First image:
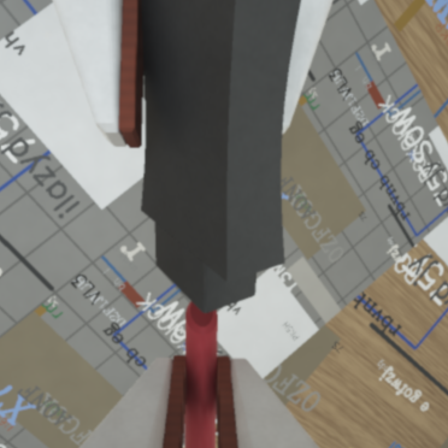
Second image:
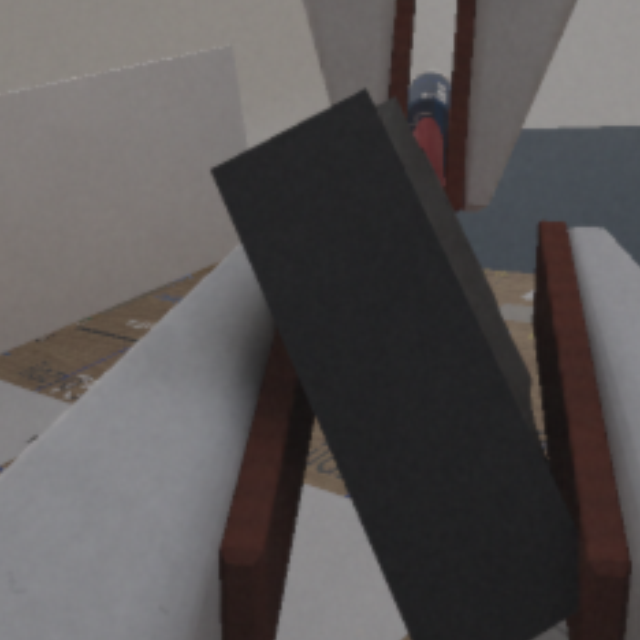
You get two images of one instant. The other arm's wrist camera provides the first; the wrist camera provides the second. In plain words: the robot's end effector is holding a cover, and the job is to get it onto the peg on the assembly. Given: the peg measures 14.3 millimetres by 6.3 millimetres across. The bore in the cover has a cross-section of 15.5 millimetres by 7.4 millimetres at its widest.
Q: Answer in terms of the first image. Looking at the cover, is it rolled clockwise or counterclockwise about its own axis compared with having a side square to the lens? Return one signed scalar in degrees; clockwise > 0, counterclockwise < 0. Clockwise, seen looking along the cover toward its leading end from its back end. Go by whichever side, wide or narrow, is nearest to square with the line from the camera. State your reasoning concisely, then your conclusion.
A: Across its leading end, its midline runs from (176, 287) to (226, 271)
Square to the camera, that would run from (173, 279) to (231, 279)
So it's rolled about 31° counterclockwise
Answer: -31
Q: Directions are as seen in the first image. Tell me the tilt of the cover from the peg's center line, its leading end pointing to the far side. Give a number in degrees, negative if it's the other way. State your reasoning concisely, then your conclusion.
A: If it were straight, the cover would be seen about 66° from end-on
It's seen about 59° from end-on
Its back end leans 66 - 59 = 7° to the near side, so its leading end points to the far side
Answer: 7
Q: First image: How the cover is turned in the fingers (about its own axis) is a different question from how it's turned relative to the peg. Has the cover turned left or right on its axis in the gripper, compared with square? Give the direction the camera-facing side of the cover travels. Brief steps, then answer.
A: Across its leading end, its midline runs from (176, 287) to (226, 271)
Square in the fingers, that would run from (173, 279) to (231, 279)
So it's rolled about 29° right
Answer: Right
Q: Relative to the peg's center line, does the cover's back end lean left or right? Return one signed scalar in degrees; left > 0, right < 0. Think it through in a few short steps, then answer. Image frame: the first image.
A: Leading end at (202, 279)
30 mm back along its center line: (205, 118)
If it were straight, that would be at (204, 116)
The difference has a component of 0.5 px right
At about 5.97 px/mm, that's 0.5 / 5.97 = 0.1 mm
Its back end leans asin(0.1 / 30) = 0° that way
Answer: 0
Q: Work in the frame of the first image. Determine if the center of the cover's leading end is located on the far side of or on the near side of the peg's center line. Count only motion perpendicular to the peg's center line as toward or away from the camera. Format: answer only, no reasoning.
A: Near side
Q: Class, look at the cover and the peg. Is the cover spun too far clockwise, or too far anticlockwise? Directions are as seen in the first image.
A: anticlockwise
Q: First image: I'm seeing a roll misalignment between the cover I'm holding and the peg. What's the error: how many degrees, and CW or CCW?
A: 29° CCW
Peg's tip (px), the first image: (201, 310)
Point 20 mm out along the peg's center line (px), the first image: (202, 210)
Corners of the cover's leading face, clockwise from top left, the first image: (154, 264), (201, 251), (257, 296), (203, 315)
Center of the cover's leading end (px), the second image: (416, 244)
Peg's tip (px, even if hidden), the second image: (417, 247)
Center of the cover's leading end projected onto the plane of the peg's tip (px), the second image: (418, 228)
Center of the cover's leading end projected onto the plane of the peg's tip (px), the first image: (202, 316)
